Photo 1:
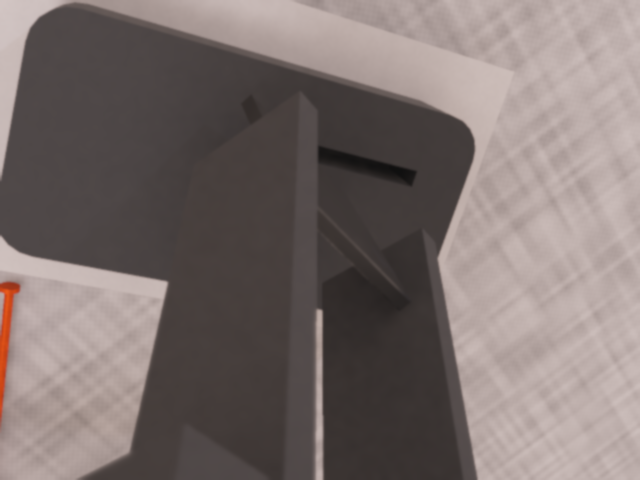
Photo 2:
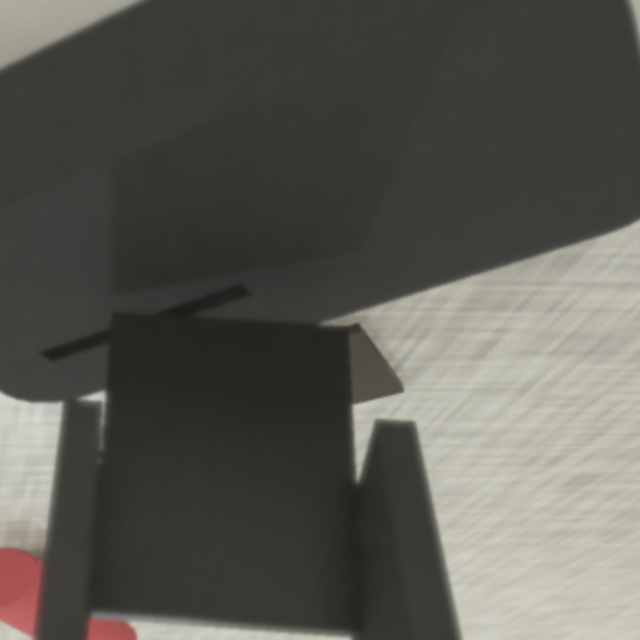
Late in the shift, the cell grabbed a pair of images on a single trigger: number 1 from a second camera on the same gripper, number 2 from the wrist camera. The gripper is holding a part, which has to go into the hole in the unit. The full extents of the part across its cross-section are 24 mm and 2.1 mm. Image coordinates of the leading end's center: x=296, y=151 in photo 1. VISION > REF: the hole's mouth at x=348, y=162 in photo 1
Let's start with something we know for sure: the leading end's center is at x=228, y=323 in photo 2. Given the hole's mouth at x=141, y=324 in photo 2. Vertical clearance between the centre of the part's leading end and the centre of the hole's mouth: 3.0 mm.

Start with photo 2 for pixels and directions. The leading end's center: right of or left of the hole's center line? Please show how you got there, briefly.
Leading end at x=228, y=323, hole at x=141, y=324
Gap along the axis ≈ 3.0 mm
Pushed straight in, it lands at x=225, y=297
Its miss has a component of 85.9 px right
Scale that way ≈ 9.52 px/mm
Offset = 85.9 / 9.52 = 9.0 mm
So: Right
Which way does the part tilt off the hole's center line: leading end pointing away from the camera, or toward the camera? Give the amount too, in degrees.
Away, 6°
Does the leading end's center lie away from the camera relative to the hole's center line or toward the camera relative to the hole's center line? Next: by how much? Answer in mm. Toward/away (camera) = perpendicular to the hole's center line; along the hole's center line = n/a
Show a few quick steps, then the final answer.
Photo 2: leading end at x=228, y=323, hole at x=141, y=324
Photo 1: leading end at x=296, y=151, hole at x=348, y=162
Let g be the gap along the axis, d the offset away from photo 2's camera, and s the offset to the right in photo 2
s ≈ 9.0 mm
In photo 2 it looks 0.7 mm out along the axis: 0.88 g + 0.47 d - 0.02 s = 0.7
In photo 1 it looks 4.3 mm across the axis (down is positive): -1.0 d + 0.05 s = 4.3
Solving: g = 3.1 mm, d = -3.8 mm
So: Toward, 3.8 mm
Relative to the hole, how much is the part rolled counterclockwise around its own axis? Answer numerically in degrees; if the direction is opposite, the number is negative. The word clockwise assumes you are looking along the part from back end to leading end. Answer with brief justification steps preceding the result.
Across its leading end, its midline runs from x=111, y=316 to x=346, y=330
Matched to the hole, that would run from x=126, y=350 to x=340, y=293
So it's rolled about 32° clockwise
So: -32
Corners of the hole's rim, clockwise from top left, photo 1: x=279, y=135, x=417, y=170, x=411, y=187, x=274, y=152
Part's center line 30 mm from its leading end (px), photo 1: x=347, y=244
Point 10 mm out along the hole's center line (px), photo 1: x=364, y=177
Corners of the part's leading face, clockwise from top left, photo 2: x=111, y=310, x=348, y=324, x=344, y=336, x=111, y=321
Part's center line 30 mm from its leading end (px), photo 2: x=225, y=603
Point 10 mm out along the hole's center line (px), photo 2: x=149, y=409
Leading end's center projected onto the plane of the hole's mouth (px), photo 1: x=292, y=147
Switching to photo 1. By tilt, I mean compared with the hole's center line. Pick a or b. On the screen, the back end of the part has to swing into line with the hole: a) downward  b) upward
b
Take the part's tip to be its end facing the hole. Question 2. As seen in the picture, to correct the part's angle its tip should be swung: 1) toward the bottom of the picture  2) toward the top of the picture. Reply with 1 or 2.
1
